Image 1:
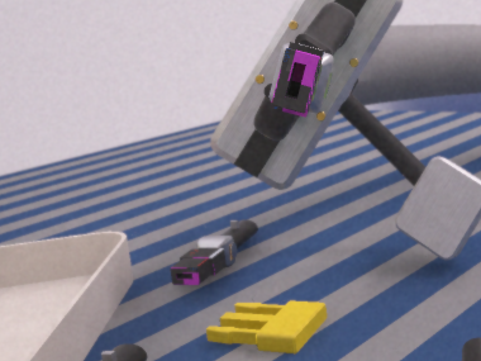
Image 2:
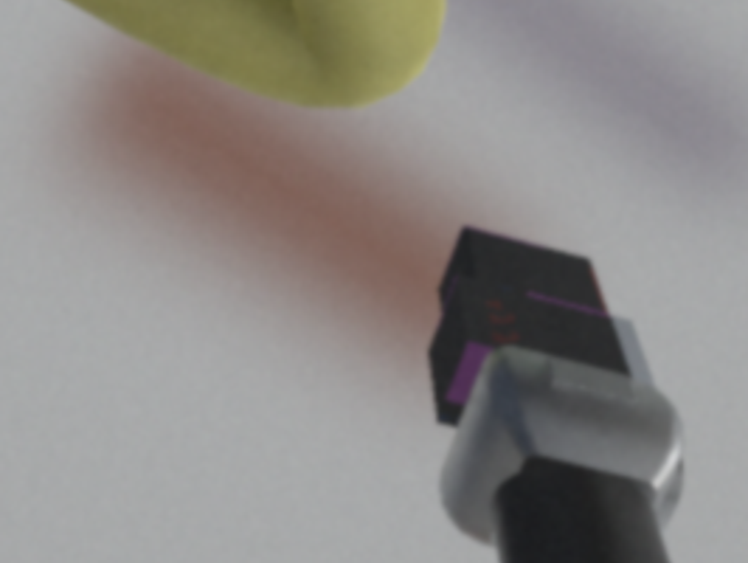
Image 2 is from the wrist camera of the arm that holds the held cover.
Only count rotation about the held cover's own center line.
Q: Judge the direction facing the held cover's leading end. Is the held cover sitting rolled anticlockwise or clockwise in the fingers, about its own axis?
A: Anticlockwise

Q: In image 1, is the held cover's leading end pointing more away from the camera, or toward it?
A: Toward

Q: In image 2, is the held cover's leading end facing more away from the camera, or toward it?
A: Away

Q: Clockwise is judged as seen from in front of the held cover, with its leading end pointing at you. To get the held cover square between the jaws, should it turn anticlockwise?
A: No

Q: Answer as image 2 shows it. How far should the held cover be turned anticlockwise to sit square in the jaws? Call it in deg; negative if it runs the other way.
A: 17
